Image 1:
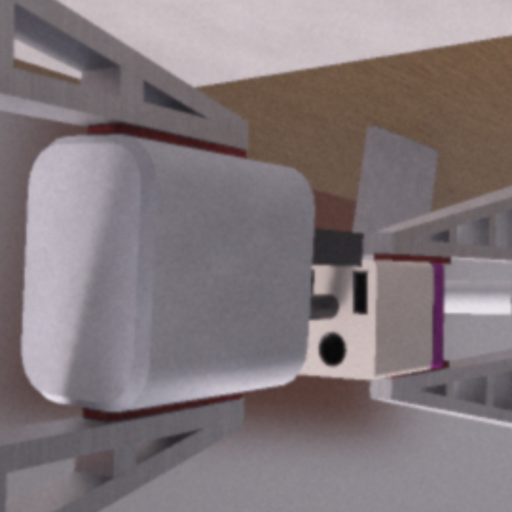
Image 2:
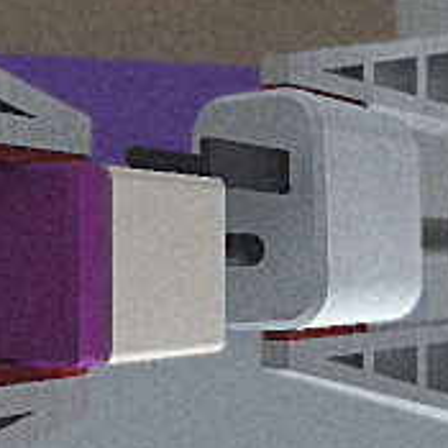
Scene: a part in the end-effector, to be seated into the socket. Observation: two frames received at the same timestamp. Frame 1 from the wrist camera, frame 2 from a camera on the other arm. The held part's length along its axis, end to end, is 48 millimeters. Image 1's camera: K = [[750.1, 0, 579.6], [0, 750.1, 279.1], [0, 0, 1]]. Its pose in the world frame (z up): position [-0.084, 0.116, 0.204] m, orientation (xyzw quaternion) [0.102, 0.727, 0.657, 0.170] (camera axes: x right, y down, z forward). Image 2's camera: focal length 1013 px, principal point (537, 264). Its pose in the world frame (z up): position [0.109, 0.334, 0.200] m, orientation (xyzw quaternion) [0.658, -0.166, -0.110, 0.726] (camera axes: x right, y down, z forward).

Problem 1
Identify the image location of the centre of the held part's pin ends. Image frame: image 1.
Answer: (332, 275)
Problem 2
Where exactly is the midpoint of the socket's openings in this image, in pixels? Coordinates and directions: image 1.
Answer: (332, 318)
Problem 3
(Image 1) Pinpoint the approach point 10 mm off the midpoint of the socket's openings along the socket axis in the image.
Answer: (294, 320)
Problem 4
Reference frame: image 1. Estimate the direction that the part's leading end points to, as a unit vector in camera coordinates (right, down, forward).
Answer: [0.38, 0.01, 0.92]
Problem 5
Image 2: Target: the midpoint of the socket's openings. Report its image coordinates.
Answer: (164, 264)
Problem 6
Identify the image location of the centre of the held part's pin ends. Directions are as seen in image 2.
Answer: (166, 203)
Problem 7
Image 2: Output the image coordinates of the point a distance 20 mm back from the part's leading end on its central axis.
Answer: (262, 211)
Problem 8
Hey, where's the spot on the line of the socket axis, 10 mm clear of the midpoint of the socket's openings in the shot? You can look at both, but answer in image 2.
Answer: (216, 264)
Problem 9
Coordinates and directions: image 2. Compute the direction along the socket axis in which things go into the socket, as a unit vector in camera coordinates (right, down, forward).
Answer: [-0.39, 0.00, -0.92]
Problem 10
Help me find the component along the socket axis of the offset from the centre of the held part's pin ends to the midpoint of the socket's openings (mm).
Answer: 0.7 mm
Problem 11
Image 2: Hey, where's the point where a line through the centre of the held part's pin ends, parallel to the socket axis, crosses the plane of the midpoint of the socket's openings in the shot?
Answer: (162, 203)
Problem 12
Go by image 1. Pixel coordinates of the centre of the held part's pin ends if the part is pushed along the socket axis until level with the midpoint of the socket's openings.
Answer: (335, 275)
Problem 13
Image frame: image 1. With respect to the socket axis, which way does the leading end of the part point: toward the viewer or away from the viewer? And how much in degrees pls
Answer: 0 degrees
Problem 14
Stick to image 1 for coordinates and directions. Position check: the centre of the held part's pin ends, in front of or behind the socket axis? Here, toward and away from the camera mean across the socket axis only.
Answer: In front
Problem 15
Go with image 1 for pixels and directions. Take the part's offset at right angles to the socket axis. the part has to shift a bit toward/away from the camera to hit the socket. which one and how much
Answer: away, 0.7 mm
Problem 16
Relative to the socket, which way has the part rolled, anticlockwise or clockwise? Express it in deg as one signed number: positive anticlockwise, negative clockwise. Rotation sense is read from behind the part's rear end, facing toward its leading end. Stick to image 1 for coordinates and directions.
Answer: -2
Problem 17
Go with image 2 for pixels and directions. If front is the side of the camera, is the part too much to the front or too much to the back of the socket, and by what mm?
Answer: Too much to the back, 0.7 mm.
